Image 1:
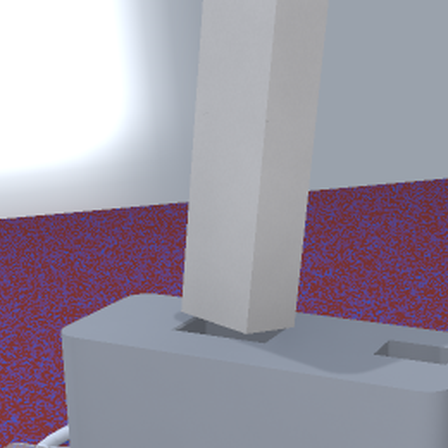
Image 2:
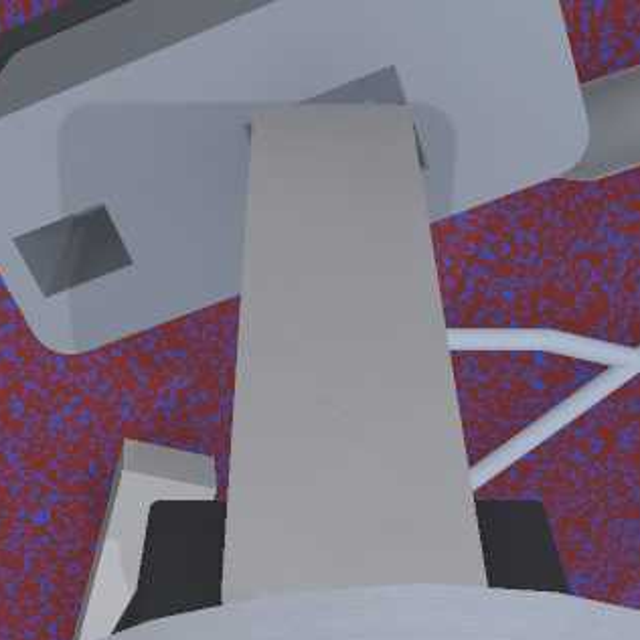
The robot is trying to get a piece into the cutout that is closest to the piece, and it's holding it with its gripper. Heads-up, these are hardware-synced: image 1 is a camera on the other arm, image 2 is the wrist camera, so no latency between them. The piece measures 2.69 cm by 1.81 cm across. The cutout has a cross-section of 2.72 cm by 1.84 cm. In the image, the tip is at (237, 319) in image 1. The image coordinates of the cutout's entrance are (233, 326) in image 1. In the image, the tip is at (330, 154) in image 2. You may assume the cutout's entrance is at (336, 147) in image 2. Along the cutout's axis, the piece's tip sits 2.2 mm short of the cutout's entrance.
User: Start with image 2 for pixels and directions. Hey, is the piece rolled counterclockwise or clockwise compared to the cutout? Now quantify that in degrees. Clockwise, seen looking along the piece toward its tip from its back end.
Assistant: 22° clockwise
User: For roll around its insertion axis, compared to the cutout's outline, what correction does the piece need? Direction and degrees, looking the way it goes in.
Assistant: Counterclockwise 22°
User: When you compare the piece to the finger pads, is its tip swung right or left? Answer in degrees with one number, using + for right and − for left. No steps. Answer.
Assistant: 1
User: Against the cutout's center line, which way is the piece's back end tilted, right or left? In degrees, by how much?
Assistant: 1° left
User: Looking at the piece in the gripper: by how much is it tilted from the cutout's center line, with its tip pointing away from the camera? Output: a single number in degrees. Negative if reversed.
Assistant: -7
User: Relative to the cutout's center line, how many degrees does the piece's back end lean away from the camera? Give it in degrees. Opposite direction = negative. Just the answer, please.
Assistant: 7
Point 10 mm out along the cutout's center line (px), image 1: (232, 291)
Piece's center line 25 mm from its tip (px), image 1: (244, 229)
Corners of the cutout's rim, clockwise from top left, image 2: (246, 128), (392, 69), (424, 167), (284, 221)
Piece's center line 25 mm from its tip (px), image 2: (333, 223)
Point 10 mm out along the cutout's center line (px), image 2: (338, 166)
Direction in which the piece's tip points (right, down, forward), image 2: [0.01, -0.68, 0.73]
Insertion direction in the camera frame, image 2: [0.00, -0.59, 0.81]
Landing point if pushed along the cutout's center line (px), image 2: (329, 150)
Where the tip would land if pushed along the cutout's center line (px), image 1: (237, 326)
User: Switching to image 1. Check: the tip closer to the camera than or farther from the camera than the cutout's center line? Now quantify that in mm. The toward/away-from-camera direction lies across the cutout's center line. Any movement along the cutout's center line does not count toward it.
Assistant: 0.6 mm closer
